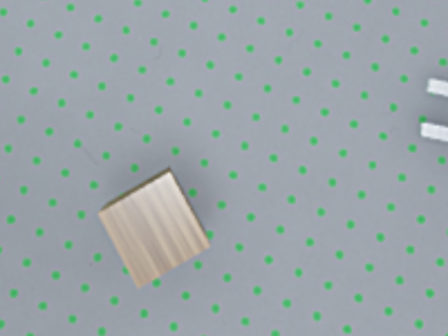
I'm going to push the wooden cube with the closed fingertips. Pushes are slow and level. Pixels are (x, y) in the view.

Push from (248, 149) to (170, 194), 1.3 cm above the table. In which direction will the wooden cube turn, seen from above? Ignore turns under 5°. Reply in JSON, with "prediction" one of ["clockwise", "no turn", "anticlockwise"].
{"prediction": "anticlockwise"}
